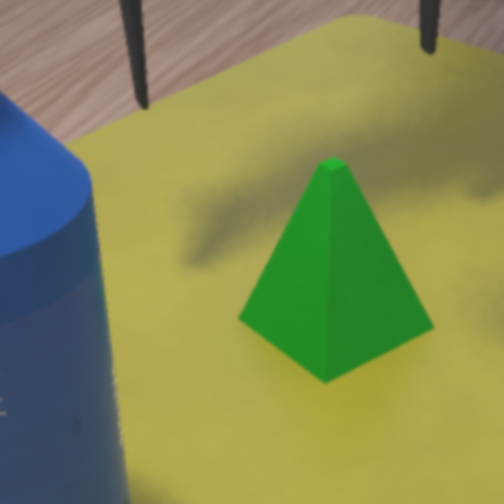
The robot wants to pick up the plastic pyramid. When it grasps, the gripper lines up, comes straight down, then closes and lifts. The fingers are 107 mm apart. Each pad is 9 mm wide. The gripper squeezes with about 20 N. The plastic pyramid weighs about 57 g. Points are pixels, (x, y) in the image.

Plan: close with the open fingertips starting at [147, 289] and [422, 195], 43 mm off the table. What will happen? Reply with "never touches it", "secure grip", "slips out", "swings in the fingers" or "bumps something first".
secure grip
